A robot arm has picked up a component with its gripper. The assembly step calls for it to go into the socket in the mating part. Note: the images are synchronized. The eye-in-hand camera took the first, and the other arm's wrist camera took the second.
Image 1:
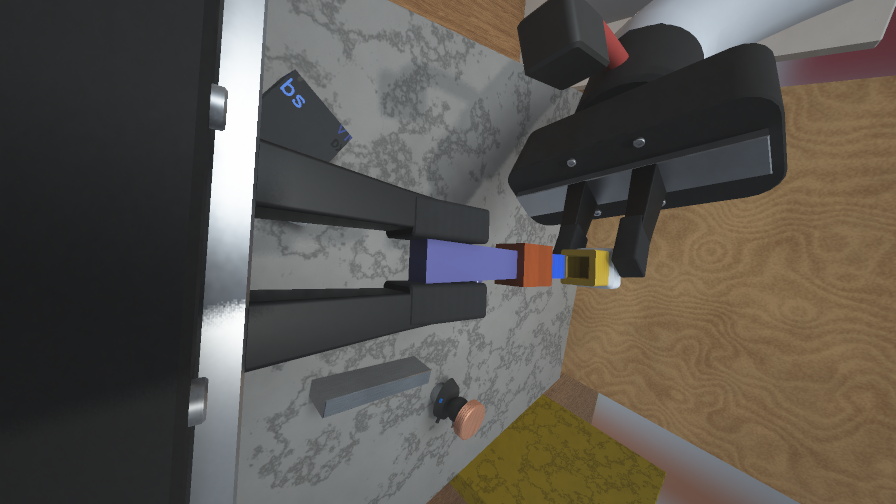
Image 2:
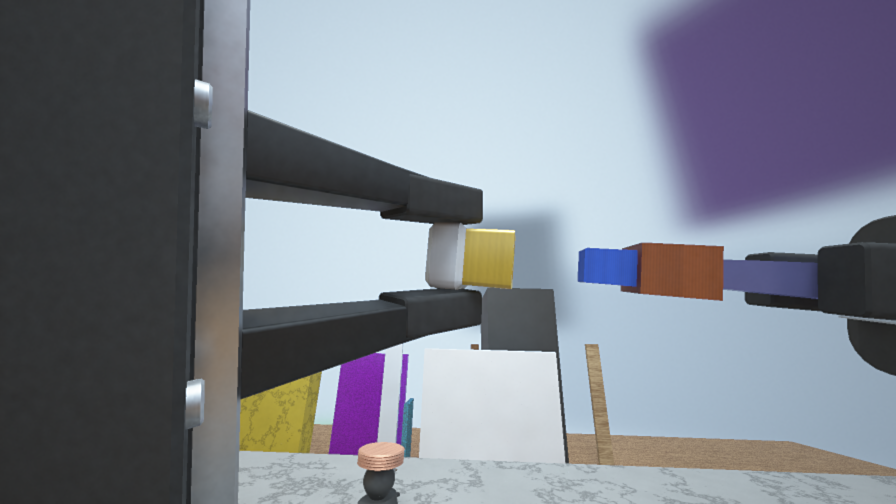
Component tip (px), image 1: (554, 266)
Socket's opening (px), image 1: (577, 267)
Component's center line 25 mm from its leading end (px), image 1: (515, 264)
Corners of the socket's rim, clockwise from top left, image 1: (567, 256), (588, 256), (587, 278), (566, 277)
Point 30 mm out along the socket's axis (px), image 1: (537, 265)
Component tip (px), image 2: (581, 265)
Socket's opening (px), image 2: (513, 261)
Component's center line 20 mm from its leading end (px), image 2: (664, 271)
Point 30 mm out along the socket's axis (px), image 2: (628, 268)
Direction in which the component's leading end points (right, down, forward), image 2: [-0.97, -0.06, 0.24]
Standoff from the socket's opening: 18 mm
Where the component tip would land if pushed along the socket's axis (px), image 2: (513, 261)
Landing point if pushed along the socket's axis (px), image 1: (577, 267)
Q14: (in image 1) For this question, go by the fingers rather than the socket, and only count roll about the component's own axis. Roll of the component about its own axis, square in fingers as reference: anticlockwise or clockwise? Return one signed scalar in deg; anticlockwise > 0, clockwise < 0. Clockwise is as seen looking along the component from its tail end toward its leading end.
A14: 0
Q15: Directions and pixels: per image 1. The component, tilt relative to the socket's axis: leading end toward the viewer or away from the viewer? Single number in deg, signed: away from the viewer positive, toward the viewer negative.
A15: 0
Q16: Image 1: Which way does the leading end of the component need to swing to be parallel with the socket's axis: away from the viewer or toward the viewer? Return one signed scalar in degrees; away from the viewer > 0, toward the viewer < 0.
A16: 0
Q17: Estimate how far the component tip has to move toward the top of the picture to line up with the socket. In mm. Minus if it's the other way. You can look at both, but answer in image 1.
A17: 0
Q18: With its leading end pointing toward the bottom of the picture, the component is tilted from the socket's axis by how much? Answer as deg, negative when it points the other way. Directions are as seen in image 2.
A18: 0
